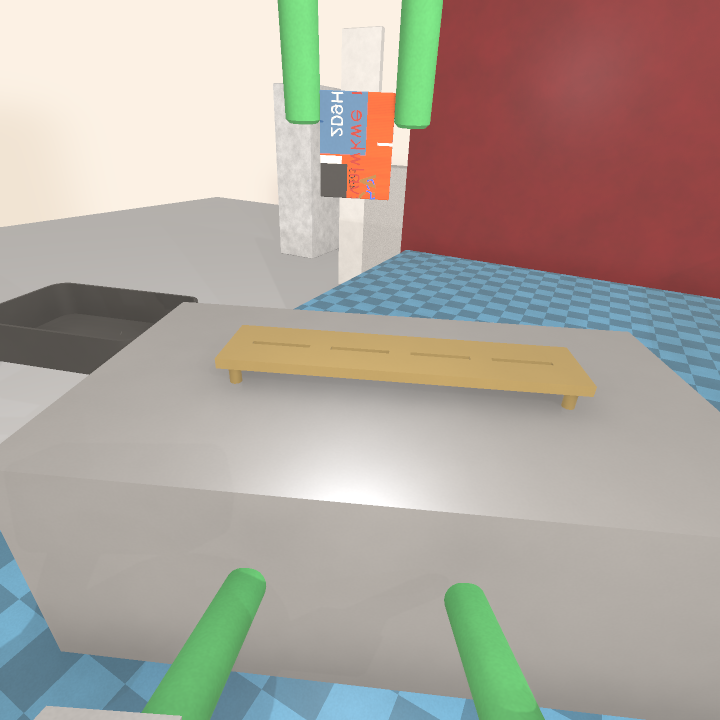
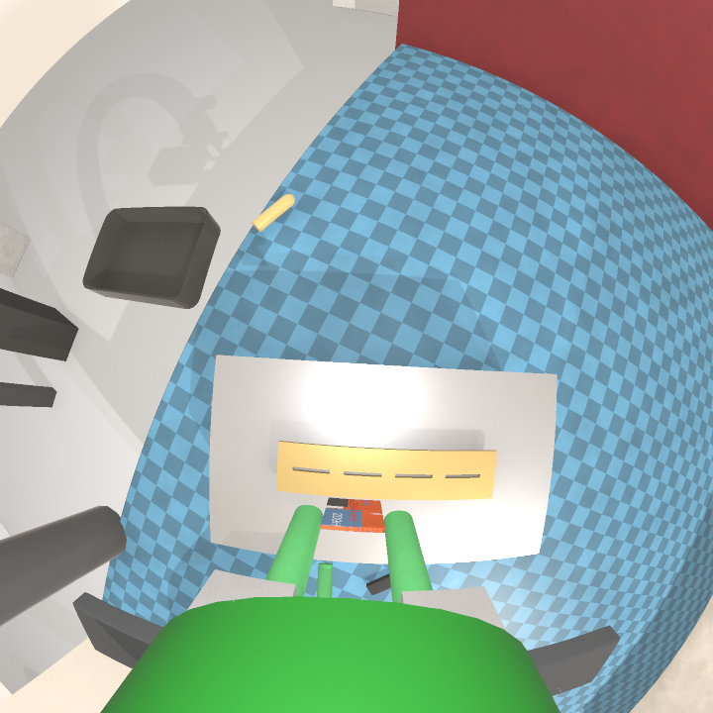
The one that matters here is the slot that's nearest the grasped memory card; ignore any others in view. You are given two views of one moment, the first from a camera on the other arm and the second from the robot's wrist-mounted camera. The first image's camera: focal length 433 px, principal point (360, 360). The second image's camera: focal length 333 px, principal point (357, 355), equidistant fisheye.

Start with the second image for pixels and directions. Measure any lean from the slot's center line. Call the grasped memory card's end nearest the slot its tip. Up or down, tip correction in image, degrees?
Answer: Down 2°
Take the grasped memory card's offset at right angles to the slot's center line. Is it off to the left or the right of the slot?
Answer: left
